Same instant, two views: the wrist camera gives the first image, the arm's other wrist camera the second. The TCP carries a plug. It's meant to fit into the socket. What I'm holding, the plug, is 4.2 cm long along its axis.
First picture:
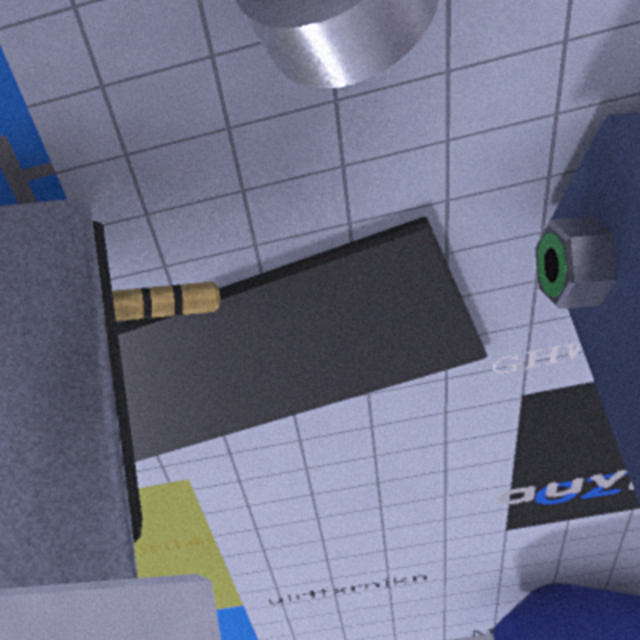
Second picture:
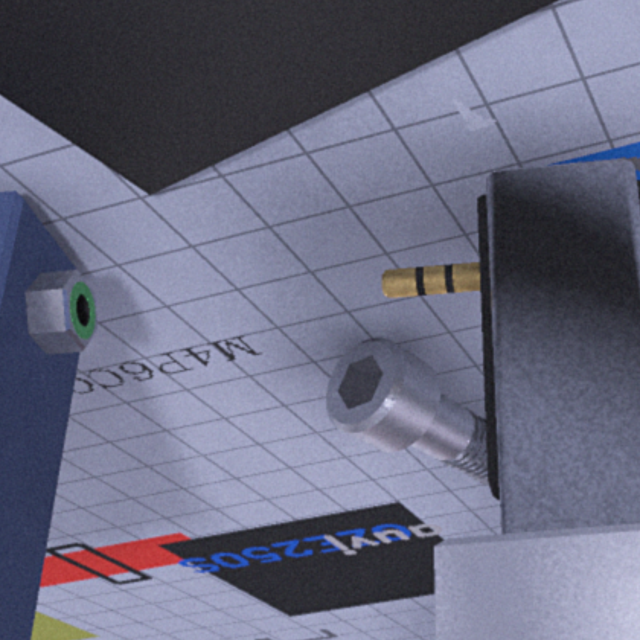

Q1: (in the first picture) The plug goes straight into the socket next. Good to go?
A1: Yes. It's lined up and straight, so guide it straight in.
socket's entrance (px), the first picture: (551, 264)
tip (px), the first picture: (217, 296)
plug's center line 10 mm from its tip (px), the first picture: (129, 304)
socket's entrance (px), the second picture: (82, 310)
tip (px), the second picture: (383, 284)
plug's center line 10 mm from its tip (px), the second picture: (465, 277)
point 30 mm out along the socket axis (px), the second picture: (323, 289)
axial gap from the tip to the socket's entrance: 37 mm
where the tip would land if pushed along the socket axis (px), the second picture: (82, 310)
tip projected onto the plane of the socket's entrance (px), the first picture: (551, 266)
